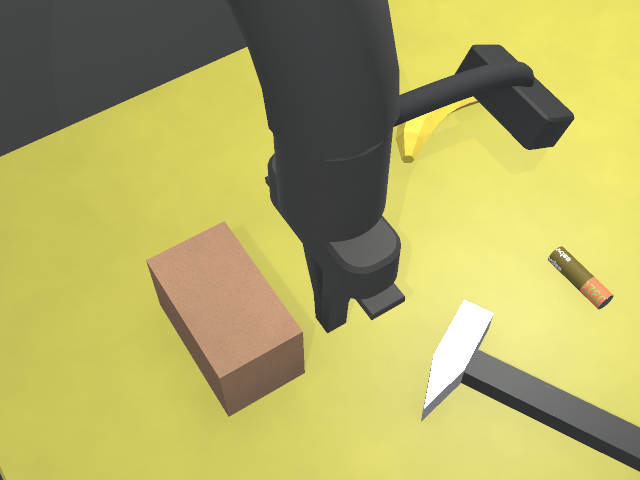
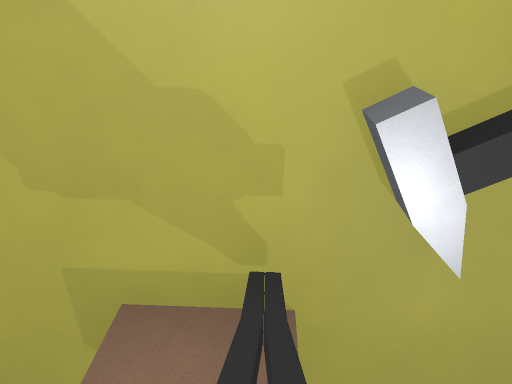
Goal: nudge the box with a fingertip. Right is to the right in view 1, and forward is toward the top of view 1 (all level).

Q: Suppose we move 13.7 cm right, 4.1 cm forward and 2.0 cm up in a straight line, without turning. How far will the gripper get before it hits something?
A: All the way
